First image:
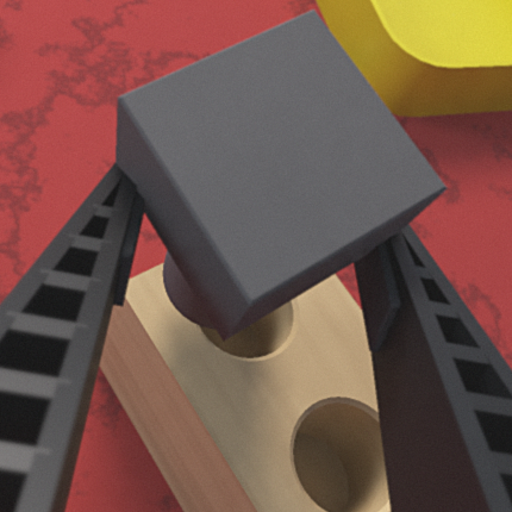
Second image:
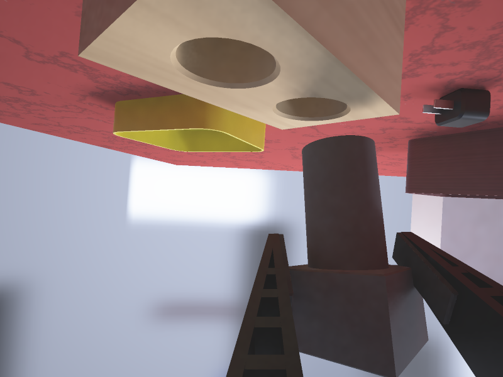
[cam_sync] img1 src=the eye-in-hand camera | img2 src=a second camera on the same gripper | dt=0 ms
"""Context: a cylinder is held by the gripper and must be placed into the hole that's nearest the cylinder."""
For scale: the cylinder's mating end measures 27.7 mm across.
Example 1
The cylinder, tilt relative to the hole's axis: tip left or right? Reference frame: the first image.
right
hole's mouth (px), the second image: (310,110)
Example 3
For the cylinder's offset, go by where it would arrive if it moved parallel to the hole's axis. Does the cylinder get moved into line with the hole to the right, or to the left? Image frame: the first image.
right
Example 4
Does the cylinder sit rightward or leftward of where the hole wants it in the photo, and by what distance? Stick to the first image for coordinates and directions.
Leftward, 11.4 mm
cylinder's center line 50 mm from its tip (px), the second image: (347,279)
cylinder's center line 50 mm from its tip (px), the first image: (258,195)
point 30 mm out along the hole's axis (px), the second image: (305,184)
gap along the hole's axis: 14.7 mm
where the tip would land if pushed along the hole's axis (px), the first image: (204,298)
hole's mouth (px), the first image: (245,306)
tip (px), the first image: (218,274)
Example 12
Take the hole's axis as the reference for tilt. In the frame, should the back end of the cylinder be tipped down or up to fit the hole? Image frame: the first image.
up
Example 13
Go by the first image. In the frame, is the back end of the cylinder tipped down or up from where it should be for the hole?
down
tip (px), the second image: (337,148)
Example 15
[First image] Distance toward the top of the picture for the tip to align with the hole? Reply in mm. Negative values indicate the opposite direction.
-0.9
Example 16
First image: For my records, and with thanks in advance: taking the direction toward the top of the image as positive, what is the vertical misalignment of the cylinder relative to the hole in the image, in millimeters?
+0.9 mm
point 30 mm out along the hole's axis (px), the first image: (283,254)
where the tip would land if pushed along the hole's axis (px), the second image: (339,112)
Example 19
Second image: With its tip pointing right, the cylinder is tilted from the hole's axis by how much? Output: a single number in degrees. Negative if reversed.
-7
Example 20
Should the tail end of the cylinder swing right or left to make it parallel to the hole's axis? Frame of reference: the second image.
left
